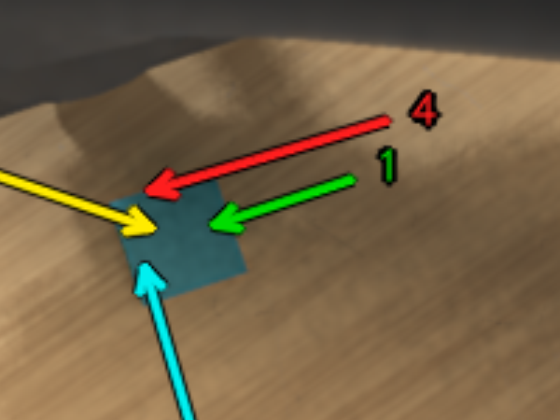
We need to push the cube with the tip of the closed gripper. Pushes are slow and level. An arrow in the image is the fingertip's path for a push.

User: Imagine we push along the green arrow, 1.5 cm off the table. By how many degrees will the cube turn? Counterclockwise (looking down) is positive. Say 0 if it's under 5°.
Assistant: 0
